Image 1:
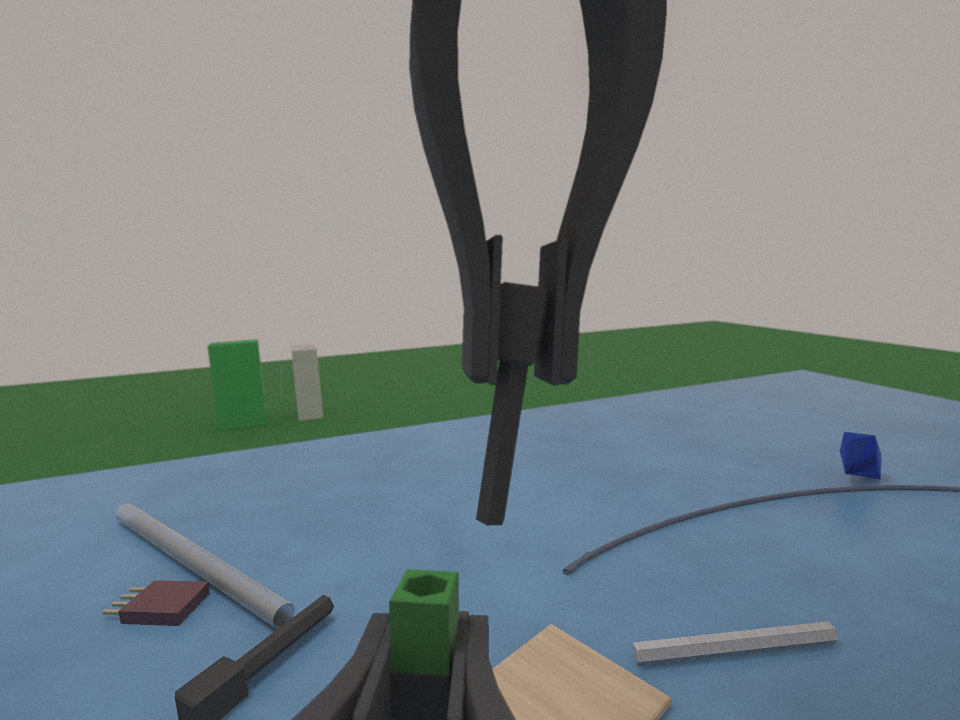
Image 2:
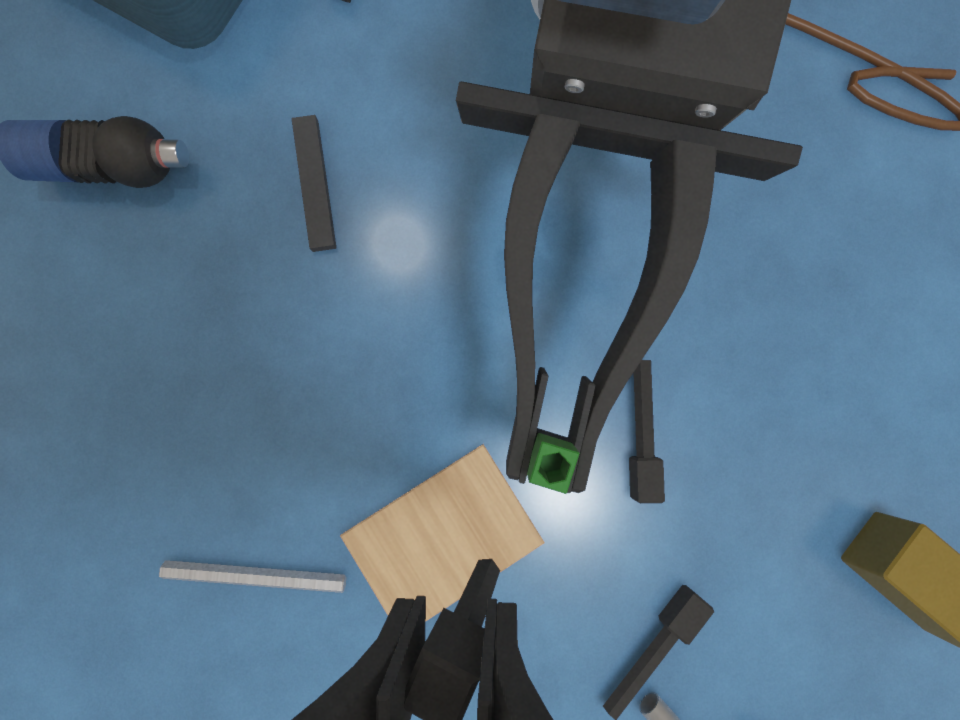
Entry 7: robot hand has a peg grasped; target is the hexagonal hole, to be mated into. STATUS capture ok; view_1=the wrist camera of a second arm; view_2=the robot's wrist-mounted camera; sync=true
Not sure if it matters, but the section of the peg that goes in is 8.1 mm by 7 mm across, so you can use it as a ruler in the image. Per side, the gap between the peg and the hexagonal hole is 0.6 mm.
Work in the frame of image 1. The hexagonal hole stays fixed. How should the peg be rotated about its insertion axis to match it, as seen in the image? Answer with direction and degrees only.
counterclockwise 6 degrees
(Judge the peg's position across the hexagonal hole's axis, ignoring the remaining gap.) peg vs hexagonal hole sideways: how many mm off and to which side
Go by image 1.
14.5 mm, right
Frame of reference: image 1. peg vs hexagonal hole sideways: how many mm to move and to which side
14.5 mm, left
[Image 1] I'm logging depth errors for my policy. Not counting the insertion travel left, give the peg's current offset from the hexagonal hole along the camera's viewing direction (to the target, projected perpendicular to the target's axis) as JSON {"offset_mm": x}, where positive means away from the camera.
{"offset_mm": 32.9}
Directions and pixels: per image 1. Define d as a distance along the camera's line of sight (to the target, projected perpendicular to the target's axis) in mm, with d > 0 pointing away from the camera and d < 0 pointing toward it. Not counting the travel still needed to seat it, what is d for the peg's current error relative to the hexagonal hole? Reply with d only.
32.9
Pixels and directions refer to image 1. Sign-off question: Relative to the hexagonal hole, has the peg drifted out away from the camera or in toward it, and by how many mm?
Out away from the camera, 32.9 mm
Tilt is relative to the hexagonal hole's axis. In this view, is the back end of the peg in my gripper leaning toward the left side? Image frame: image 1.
No
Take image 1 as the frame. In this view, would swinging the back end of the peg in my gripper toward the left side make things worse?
No
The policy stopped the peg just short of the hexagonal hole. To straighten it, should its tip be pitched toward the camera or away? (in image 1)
Its tip should be pitched toward the camera.
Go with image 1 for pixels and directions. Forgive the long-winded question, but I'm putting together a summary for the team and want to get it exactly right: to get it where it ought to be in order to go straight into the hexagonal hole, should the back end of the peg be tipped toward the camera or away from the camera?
Away
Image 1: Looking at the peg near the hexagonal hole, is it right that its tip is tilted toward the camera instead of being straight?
No
